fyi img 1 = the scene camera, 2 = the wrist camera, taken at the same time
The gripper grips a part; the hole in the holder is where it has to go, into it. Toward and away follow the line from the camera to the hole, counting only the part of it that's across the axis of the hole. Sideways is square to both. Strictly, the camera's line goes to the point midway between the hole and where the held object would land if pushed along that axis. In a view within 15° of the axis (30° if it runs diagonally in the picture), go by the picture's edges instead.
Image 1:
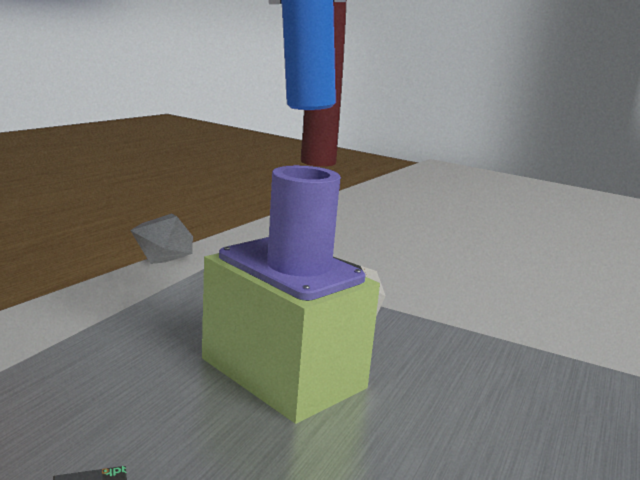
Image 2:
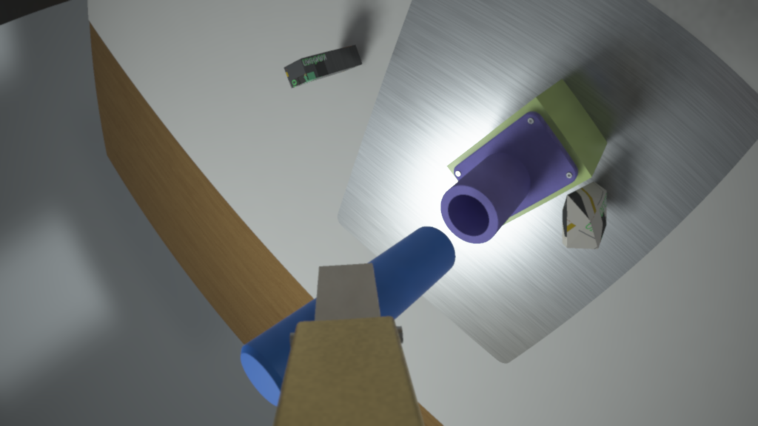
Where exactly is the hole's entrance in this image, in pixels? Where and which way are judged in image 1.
[306, 173]
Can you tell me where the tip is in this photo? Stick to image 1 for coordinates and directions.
[311, 106]
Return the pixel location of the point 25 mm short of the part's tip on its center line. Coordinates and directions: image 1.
[309, 59]
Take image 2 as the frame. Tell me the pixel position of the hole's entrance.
[468, 215]
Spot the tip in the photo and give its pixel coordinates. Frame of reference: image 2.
[434, 248]
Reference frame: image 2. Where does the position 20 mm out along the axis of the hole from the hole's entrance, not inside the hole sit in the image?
[451, 232]
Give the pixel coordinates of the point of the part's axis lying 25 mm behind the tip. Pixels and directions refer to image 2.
[406, 270]
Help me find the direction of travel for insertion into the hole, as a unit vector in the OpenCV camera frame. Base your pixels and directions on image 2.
[0.61, -0.46, 0.64]
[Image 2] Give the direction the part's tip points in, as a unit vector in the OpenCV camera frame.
[0.62, -0.37, 0.70]
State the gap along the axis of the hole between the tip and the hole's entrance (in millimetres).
37.1
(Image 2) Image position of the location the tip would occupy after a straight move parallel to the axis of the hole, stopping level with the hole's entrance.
[468, 215]
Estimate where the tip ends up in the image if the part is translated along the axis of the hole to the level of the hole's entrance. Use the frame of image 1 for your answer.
[306, 173]
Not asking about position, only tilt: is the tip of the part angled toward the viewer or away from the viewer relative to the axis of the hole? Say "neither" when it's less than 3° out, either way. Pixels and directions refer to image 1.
neither
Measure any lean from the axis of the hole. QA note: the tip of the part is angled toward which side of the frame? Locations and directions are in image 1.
Right
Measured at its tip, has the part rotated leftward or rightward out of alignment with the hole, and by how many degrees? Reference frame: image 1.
Rightward, 6°
